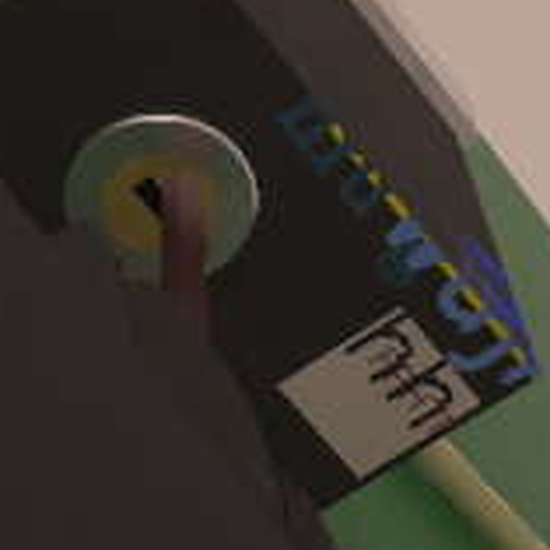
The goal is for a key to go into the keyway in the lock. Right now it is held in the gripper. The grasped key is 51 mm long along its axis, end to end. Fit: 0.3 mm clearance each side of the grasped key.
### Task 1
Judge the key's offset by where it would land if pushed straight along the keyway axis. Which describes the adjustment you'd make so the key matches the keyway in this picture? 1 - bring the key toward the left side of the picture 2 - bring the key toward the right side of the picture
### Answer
1
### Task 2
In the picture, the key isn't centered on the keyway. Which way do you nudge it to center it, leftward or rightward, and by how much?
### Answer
Leftward, 2.9 mm
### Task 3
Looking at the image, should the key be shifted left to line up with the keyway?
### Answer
Yes
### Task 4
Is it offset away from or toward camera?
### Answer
Toward
